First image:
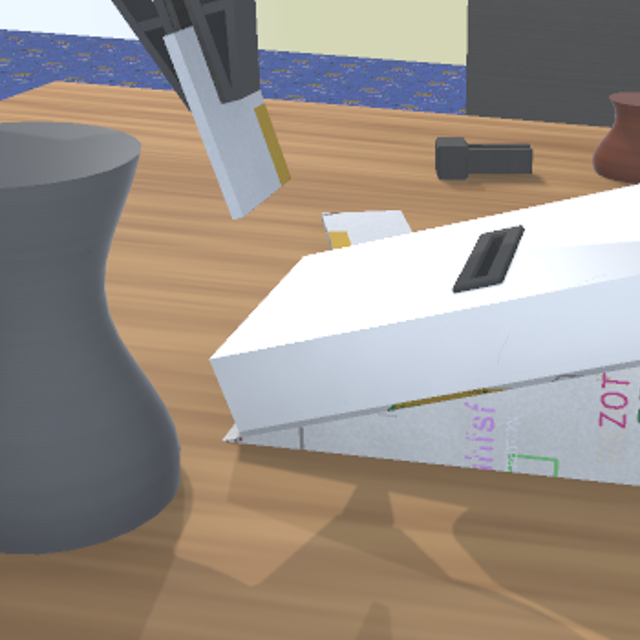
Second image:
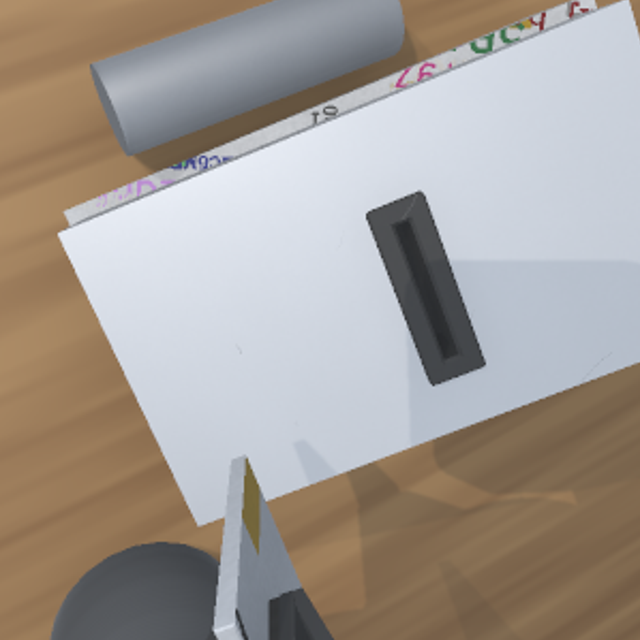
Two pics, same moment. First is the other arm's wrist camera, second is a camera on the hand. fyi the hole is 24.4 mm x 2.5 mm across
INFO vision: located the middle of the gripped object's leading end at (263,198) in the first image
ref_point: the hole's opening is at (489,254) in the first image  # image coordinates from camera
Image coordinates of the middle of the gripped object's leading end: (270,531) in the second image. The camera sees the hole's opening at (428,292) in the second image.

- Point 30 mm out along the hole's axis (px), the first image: (446,107)
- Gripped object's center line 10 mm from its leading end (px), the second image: (271,579)
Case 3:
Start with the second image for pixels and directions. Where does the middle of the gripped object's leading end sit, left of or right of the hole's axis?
Left
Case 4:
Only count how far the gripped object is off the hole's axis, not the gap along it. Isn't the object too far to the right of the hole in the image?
No
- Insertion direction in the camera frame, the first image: [0.25, 0.89, 0.38]
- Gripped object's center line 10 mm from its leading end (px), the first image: (244,146)
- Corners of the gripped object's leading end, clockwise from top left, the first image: (232,220), (281,181), (291,178), (243,217)
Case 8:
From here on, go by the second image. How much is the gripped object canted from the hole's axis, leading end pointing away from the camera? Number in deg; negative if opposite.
0
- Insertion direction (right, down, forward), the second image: [-0.01, -0.21, 0.98]
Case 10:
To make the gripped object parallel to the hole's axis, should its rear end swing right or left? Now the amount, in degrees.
0 deg
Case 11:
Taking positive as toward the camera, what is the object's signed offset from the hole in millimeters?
-18.6 mm
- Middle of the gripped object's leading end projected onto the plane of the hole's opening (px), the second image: (270,449)
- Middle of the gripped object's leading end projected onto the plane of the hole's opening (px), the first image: (307,317)
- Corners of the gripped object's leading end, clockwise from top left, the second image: (231,459), (245,453), (308,601), (294,605)
